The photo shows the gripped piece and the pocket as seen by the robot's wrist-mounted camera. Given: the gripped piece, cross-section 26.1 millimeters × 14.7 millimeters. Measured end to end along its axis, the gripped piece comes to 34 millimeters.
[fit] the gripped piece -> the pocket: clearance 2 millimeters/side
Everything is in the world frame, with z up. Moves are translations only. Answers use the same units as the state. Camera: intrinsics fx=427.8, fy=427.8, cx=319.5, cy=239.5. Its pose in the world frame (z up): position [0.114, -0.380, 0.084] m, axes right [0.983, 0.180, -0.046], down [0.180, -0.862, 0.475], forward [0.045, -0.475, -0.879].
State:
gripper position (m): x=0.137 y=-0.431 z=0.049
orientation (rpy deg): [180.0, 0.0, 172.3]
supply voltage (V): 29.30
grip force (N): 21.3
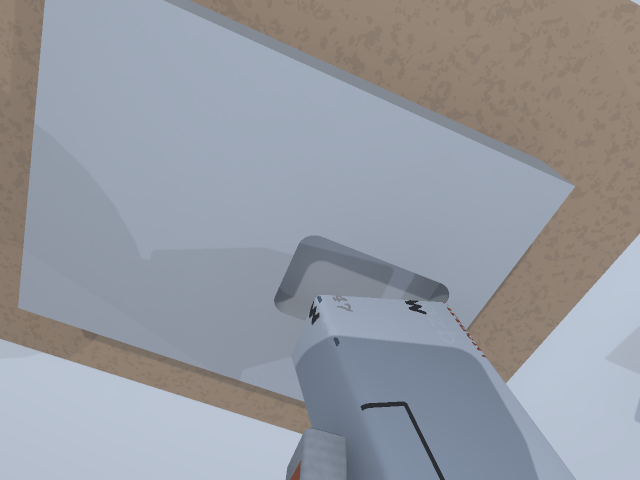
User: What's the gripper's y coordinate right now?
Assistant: -0.431 m
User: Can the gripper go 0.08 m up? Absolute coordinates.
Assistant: x=0.137 y=-0.431 z=0.129
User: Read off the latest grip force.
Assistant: 21.3 N
